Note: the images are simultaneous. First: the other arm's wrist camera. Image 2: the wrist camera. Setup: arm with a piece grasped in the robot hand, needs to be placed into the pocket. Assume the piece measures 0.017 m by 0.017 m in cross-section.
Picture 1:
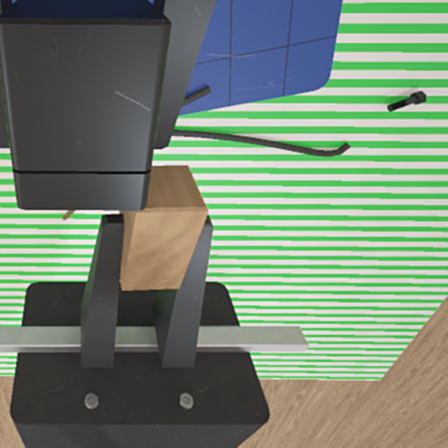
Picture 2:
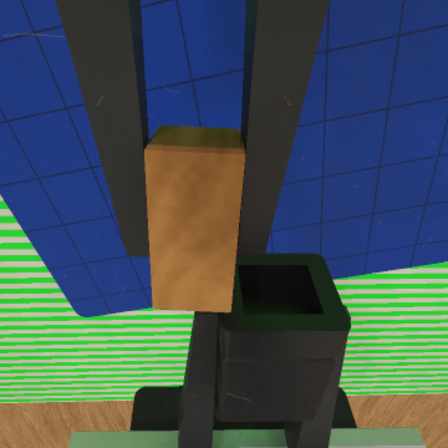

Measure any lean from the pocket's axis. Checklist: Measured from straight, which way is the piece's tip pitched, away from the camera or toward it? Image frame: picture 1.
The tip is pitched 7° toward the camera.
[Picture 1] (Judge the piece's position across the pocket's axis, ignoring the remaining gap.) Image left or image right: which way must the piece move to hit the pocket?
Image left
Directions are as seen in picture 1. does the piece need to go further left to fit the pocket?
yes
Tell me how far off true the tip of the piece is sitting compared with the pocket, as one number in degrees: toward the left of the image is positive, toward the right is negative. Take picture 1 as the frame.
-2°
